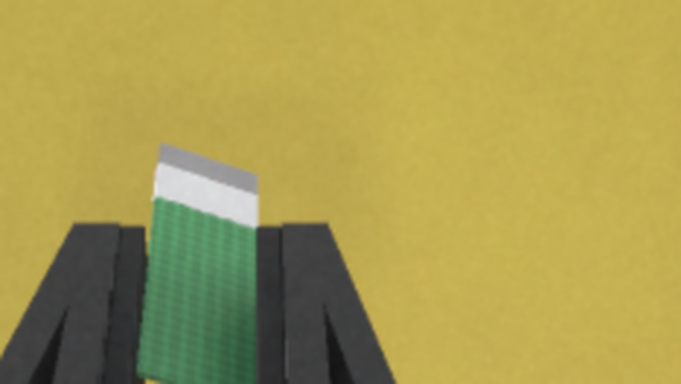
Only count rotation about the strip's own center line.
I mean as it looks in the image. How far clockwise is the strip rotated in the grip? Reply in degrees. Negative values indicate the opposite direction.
21
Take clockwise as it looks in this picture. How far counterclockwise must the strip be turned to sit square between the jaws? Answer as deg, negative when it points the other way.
21
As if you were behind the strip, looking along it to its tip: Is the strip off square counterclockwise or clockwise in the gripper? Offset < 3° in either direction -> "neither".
clockwise
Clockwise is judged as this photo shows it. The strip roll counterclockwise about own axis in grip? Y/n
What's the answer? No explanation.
no
